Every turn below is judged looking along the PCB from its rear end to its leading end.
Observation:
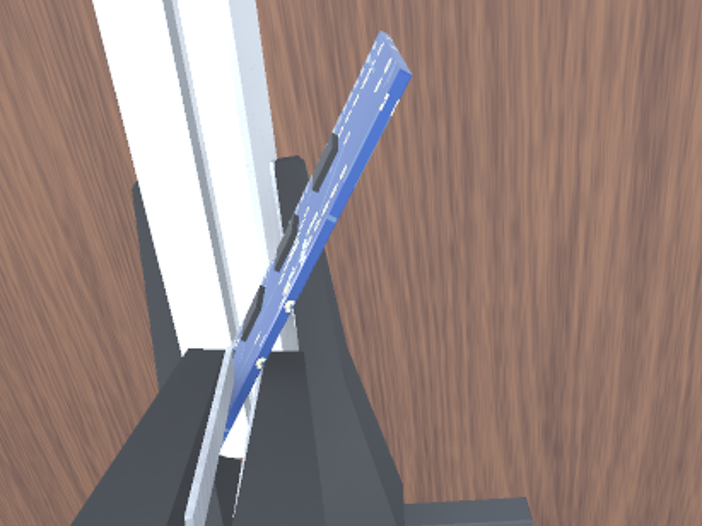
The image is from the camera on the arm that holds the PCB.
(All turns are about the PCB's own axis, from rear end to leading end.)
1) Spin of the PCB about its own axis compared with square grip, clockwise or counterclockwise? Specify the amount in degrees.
Clockwise, 24 deg
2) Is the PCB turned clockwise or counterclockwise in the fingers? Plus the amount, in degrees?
Clockwise, 24 deg
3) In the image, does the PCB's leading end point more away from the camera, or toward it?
Away
